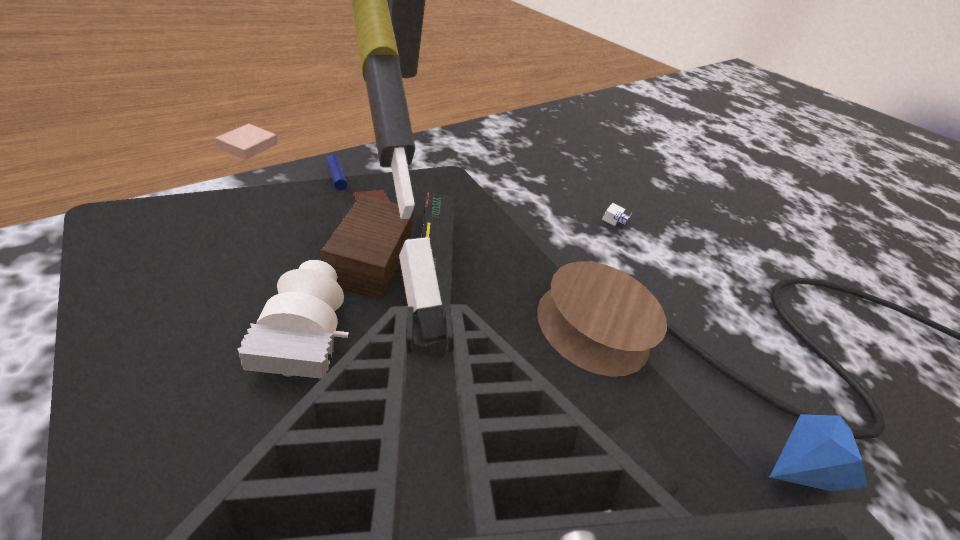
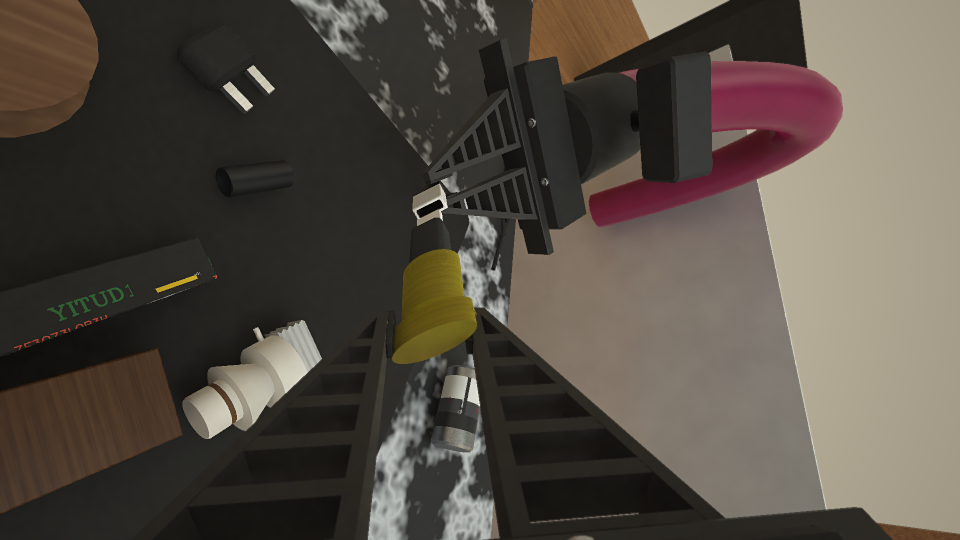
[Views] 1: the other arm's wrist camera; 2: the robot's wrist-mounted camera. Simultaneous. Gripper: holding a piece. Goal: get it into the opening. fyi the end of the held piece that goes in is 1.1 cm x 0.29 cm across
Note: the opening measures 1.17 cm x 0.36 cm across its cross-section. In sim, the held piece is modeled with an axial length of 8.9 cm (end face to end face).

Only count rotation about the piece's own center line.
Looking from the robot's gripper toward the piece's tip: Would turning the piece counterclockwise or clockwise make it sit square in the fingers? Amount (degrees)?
Clockwise, 27°
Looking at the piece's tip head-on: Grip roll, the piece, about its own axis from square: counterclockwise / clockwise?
Clockwise
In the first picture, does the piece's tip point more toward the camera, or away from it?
Toward
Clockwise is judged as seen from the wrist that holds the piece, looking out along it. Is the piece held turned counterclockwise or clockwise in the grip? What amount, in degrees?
Counterclockwise, 27°
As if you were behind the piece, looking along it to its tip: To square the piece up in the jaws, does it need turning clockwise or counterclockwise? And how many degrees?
Clockwise, 27°
